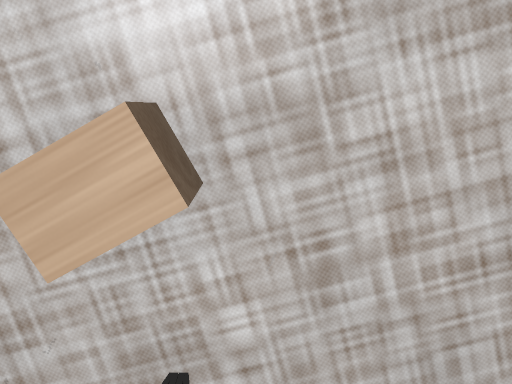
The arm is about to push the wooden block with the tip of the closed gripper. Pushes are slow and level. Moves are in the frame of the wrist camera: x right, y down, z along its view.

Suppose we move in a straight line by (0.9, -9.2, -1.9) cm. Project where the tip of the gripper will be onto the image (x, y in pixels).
(195, 120)

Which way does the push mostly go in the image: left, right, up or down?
up

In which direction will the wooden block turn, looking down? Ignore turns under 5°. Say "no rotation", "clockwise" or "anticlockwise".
anticlockwise
